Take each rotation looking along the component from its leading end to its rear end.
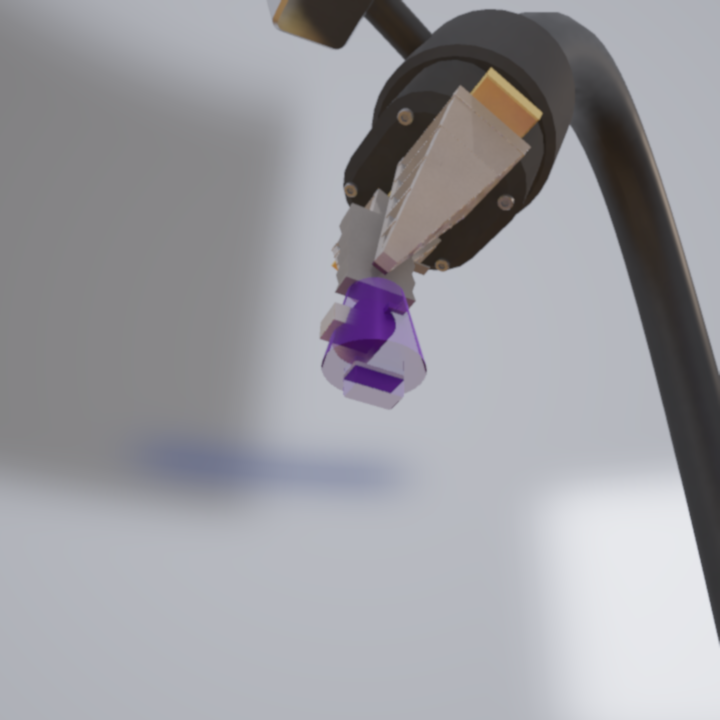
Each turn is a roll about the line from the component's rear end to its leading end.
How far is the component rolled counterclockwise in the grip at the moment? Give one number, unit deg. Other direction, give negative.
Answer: 5
